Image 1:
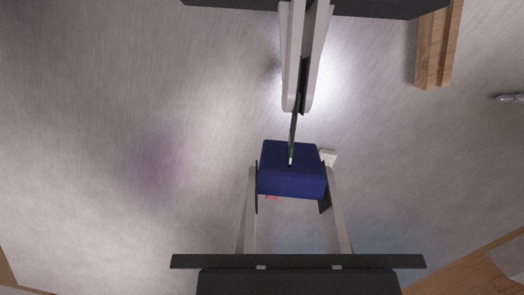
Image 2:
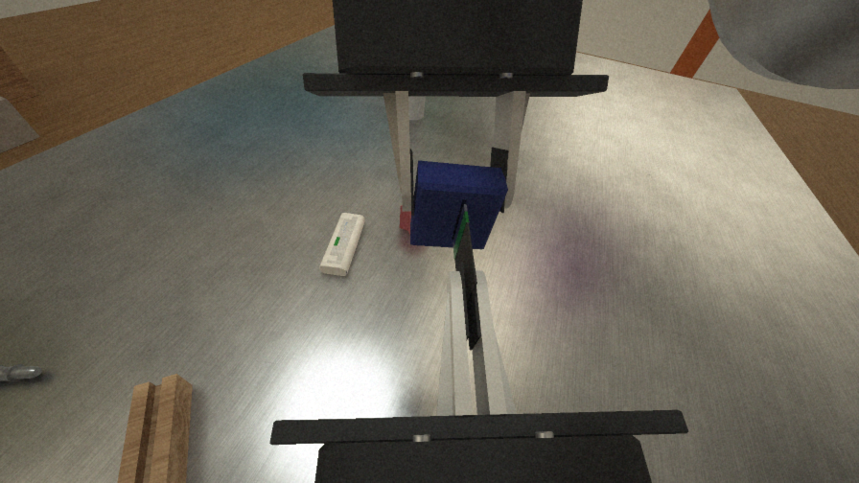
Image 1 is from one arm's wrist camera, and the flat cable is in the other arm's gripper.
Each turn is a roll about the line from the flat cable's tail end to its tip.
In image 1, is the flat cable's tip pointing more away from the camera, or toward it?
Away
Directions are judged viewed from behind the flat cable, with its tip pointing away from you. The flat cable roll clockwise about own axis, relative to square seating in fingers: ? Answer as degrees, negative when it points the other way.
+7
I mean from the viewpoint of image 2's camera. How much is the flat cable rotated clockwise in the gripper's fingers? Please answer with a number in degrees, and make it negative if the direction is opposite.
+7
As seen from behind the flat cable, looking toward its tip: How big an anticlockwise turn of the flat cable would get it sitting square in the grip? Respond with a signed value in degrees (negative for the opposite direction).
+7
